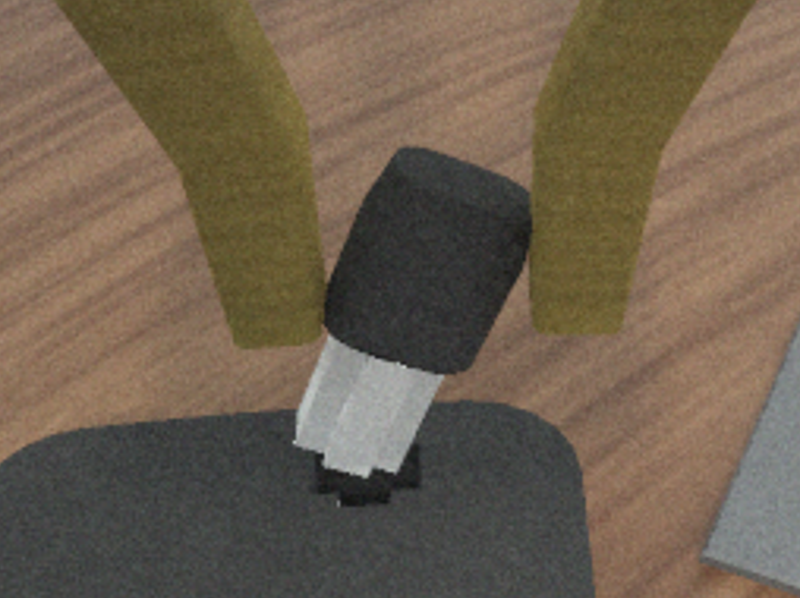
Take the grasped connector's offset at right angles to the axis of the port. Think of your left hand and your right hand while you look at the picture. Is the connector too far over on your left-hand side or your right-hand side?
It's too far over on the left-hand side.
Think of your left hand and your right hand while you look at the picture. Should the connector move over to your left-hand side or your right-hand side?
It should move over to the right-hand side.
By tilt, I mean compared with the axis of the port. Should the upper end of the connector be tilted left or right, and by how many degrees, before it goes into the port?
Left, 25.2 degrees
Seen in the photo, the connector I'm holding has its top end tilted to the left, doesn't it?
No
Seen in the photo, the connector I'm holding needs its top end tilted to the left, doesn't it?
Yes
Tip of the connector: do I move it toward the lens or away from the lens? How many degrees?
Away from the lens, 5.4°
